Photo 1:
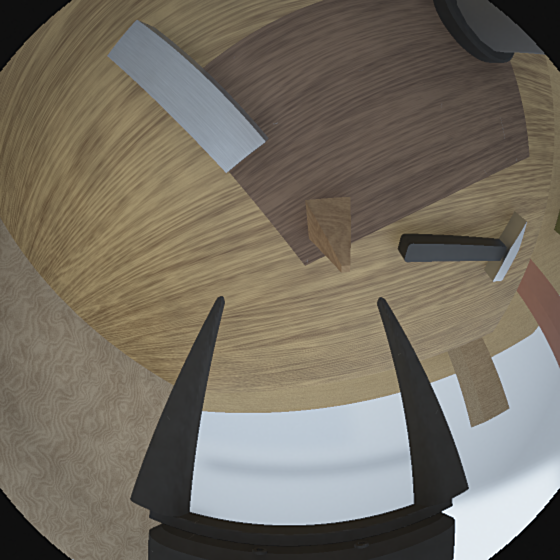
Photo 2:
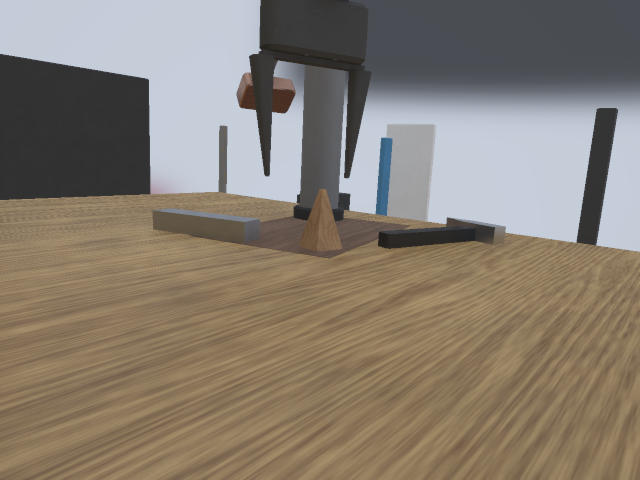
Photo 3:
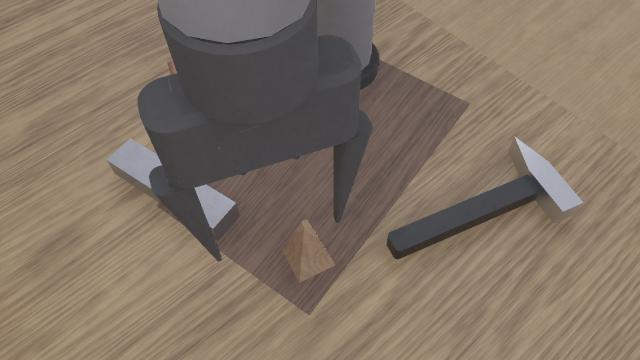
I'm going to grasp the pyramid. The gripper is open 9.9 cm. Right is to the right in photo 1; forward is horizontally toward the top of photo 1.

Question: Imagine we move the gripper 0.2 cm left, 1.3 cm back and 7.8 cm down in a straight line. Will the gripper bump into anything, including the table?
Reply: No.
